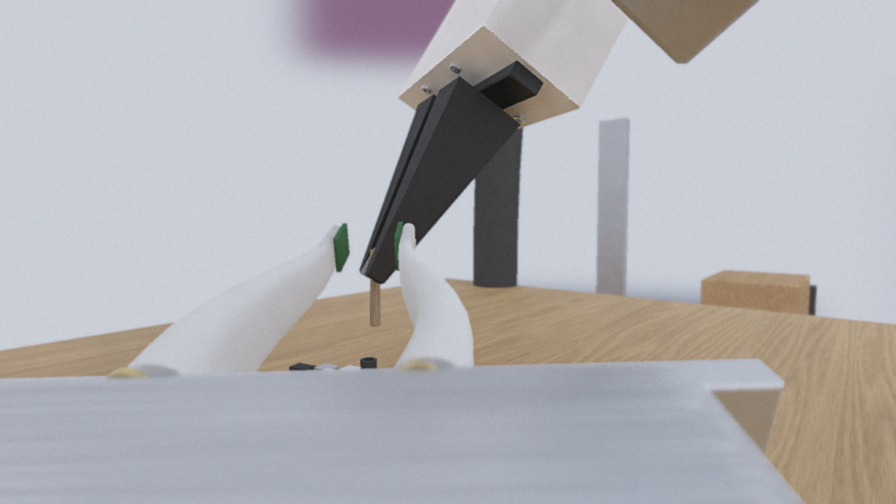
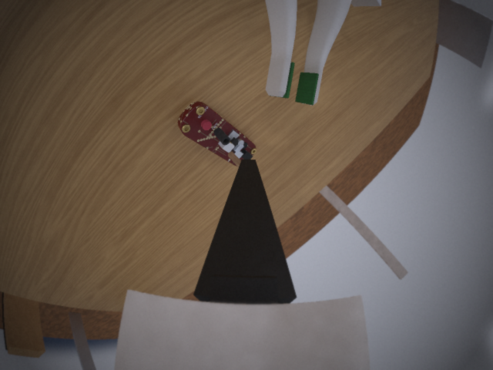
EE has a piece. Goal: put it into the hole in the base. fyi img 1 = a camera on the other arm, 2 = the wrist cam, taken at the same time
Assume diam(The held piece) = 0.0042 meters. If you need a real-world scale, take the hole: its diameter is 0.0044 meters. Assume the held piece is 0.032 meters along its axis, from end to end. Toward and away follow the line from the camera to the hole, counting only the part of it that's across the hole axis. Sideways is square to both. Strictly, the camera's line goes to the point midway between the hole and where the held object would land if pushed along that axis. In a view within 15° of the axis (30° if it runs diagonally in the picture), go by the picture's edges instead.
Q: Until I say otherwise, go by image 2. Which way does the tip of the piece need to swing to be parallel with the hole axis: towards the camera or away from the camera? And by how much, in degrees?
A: Towards, 4°
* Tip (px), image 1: (375, 325)
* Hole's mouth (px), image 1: (368, 359)
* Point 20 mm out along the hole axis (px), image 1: (367, 311)
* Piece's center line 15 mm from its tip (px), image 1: (375, 290)
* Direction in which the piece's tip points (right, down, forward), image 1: [-0.02, 0.99, 0.15]
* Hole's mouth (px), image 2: (226, 141)
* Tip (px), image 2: (230, 154)
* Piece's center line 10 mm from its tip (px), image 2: (237, 161)
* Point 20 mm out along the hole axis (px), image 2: (239, 156)
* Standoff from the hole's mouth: 13.6 mm
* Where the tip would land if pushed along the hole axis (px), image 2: (222, 144)
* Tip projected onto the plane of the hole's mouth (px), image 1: (375, 357)
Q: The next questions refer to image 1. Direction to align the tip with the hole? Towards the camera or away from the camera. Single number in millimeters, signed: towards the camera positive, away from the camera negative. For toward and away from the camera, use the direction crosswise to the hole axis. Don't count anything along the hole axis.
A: 2.0
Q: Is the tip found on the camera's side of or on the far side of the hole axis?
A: Far side
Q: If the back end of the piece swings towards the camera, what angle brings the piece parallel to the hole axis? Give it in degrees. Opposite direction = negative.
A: -4
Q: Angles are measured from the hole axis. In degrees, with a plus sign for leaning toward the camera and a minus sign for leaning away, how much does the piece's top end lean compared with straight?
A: +4°
